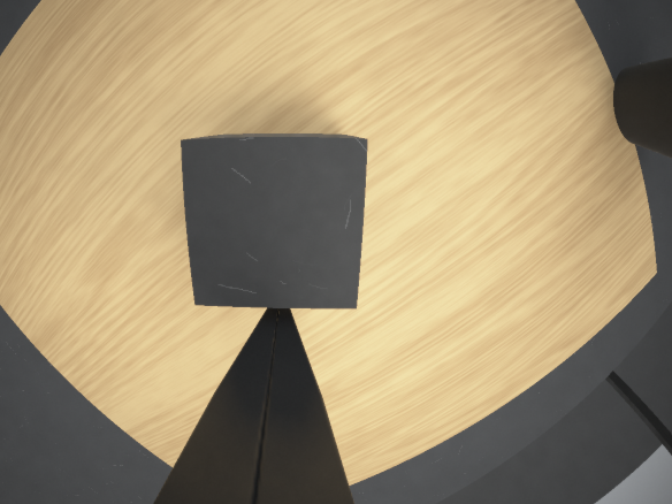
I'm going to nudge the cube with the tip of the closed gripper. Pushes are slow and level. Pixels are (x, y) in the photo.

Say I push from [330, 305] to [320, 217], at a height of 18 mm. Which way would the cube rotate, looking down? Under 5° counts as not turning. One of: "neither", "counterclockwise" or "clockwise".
counterclockwise
